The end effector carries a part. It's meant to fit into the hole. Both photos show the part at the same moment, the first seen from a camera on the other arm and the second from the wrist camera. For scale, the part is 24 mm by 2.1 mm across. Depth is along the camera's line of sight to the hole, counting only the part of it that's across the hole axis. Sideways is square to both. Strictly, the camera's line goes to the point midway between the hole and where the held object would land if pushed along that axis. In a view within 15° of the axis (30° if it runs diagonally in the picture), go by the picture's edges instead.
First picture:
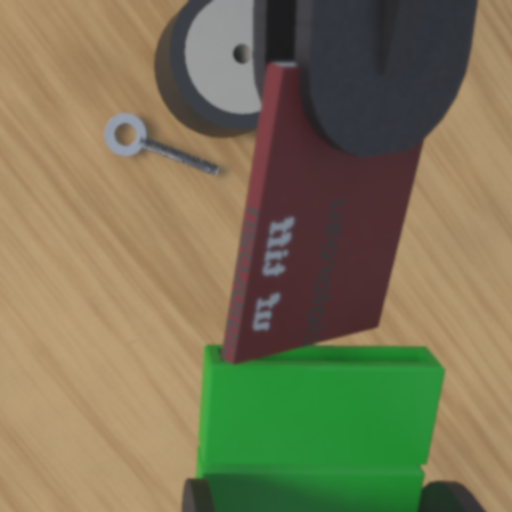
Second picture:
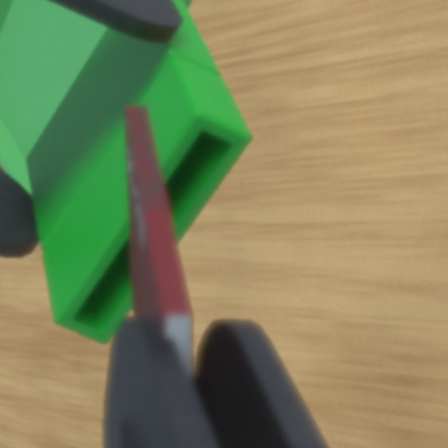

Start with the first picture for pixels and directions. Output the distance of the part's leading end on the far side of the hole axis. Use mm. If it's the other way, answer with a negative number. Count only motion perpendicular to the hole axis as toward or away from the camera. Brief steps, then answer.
The first picture: leading end at (303, 342), hole at (321, 355)
The second picture: leading end at (138, 210), hole at (149, 234)
Let g be the gap along the axis, d the offset away from the first picture's camera, and s the offset to the right in the first picture
s ≈ -2.3 mm
In the first picture it looks 1.1 mm out along the axis: 0.91 g + 0.42 d = 1.1
In the second picture it looks -2.6 mm out along the axis: 0.54 g + 0.74 d + 0.4 s = -2.6
Solving: g = 3.4 mm, d = -4.8 mm
So: -4.8

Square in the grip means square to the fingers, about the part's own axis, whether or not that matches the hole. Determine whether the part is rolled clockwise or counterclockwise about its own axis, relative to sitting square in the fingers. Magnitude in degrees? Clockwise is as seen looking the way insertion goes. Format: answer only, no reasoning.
Counterclockwise, 9°

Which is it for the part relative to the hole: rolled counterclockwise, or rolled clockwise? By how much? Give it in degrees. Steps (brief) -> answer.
Across its leading end, its midline runs from (297, 339) to (310, 346)
Matched to the hole, that would run from (301, 339) to (305, 346)
So it's rolled about 33° counterclockwise
So: Counterclockwise, 33°

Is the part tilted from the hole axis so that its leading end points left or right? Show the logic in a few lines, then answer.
Leading end at (303, 342)
20 mm back along its center line: (337, 177)
If it were straight, that would be at (323, 176)
The difference has a component of 14.2 px right
At about 9.56 px/mm, that's 14.2 / 9.56 = 1.5 mm
Its rear end leans asin(1.5 / 20) = 4° that way, so its leading end points left
So: Left

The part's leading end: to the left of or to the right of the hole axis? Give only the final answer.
Left
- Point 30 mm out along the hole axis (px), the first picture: (353, 109)
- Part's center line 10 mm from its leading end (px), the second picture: (150, 270)
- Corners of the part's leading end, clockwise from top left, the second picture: (123, 105), (146, 103), (153, 306), (132, 307)
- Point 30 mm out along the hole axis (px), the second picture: (208, 424)
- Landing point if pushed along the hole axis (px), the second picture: (133, 192)
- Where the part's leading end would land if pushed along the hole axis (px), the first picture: (300, 369)

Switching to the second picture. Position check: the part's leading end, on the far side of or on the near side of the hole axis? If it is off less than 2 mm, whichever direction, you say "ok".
Near side

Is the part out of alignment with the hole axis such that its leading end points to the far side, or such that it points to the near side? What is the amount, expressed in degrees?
Near side, 2°

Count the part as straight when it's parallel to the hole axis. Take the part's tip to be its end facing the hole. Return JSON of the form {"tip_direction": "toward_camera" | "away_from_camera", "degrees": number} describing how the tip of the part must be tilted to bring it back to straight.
{"tip_direction": "away_from_camera", "degrees": 2}
